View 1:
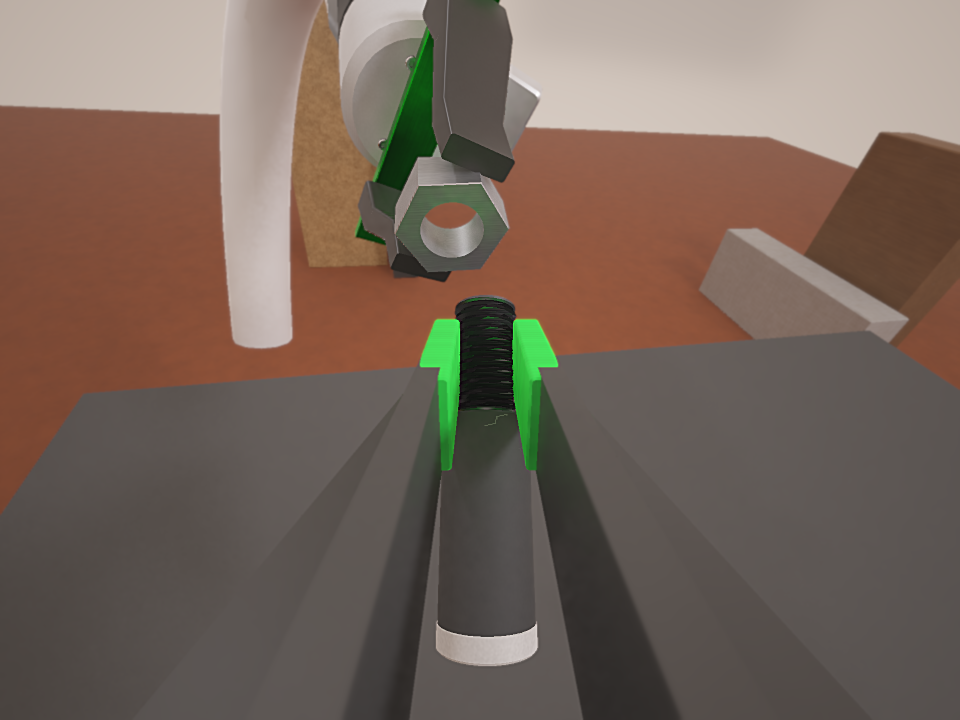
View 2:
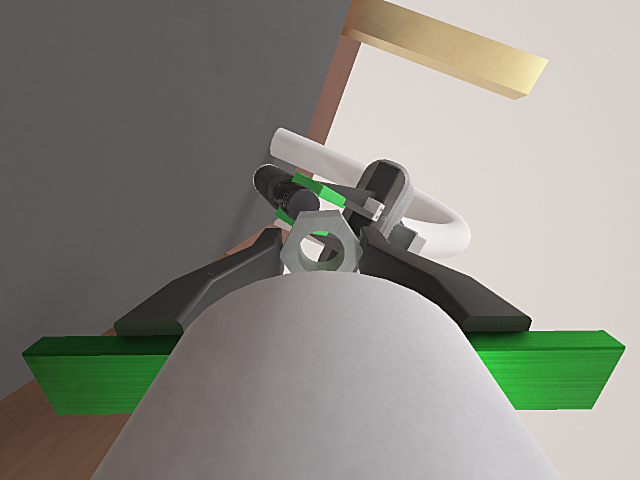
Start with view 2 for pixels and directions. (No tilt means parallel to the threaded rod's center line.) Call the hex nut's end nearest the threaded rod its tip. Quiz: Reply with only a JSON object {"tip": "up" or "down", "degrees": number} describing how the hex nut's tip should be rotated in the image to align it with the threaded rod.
{"tip": "up", "degrees": 6}
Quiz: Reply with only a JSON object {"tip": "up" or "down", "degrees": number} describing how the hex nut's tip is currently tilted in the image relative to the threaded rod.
{"tip": "down", "degrees": 6}
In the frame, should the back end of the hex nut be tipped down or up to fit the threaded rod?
down
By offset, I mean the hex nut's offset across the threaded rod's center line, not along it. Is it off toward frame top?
No
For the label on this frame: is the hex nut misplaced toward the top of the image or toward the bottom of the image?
Bottom
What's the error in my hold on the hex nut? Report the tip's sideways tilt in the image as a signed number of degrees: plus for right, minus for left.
22°
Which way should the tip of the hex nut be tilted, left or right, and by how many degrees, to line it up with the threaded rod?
Left, 22 degrees
